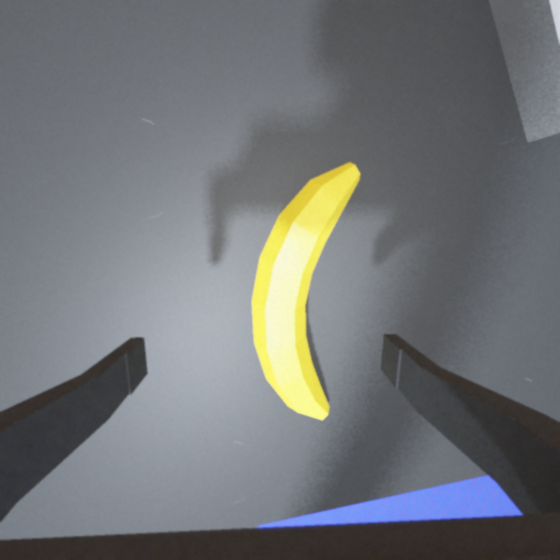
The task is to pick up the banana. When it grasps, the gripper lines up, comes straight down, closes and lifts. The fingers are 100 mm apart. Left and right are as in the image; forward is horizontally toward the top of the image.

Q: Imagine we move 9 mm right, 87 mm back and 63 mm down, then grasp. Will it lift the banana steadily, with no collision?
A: No.

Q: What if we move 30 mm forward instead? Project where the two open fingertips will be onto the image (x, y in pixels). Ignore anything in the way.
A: [138, 286] and [387, 285]

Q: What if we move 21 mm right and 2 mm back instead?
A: [196, 358] and [427, 354]
